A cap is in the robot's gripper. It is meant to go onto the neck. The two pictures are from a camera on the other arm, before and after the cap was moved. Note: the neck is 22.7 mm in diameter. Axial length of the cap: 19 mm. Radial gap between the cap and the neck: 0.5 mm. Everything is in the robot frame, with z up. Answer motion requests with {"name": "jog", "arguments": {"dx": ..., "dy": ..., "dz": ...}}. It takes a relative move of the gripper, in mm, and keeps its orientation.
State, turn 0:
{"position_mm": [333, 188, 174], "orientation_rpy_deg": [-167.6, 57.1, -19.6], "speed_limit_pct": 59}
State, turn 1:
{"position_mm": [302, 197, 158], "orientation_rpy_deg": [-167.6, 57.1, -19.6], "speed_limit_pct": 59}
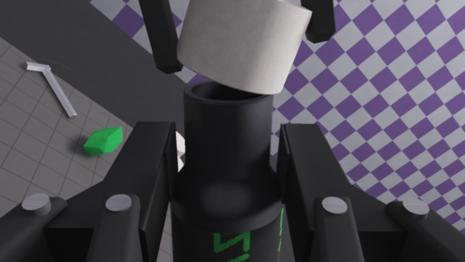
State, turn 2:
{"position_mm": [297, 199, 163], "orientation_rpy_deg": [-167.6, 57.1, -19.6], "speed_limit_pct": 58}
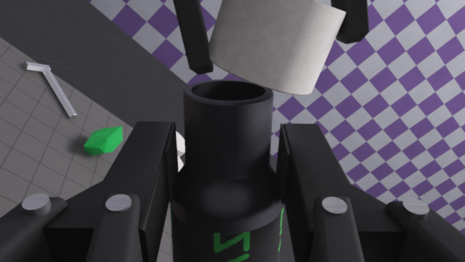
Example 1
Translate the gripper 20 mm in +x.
{"name": "jog", "arguments": {"dx": 20, "dy": 0, "dz": 0}}
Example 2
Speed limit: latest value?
58%
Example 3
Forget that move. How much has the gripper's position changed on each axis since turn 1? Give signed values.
[-5, 2, 5]
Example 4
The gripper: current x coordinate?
297 mm
